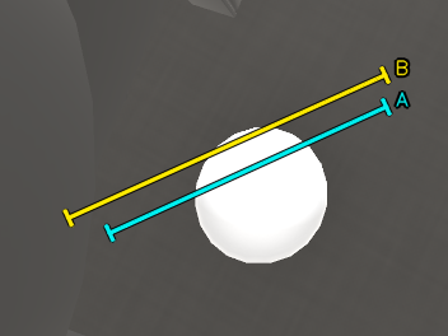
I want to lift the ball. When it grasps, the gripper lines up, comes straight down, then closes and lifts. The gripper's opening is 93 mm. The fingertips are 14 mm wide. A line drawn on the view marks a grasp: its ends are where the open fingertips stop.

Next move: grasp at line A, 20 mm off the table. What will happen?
It's held firmly, and lifts cleanly.
